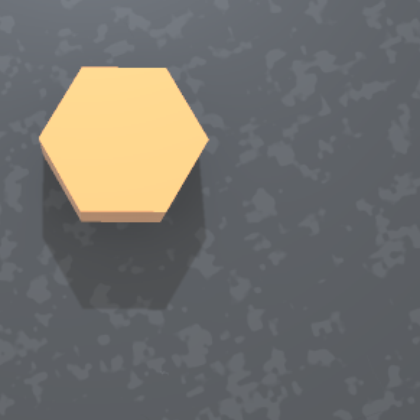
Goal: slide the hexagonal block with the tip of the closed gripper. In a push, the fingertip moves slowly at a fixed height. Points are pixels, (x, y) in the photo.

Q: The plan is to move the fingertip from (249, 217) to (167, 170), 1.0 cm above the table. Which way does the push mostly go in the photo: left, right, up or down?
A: left

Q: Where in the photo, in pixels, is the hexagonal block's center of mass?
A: (122, 147)

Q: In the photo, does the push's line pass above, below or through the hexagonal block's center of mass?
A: Through it

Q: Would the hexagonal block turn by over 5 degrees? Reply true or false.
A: false
